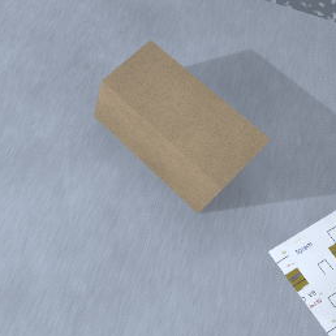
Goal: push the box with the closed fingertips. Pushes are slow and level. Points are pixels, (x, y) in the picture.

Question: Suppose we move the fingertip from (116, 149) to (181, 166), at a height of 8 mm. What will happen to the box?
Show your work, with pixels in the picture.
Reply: In the picture, it goes mostly right.
The center of mass is at (174, 126). Projected to the push's height, it's at (167, 138).
The push's line passes below the center of mass.
Pushing right, below the center of mass, turns it counterclockwise.
Answer: It slides, and turns counterclockwise by about 15° (seen from above).
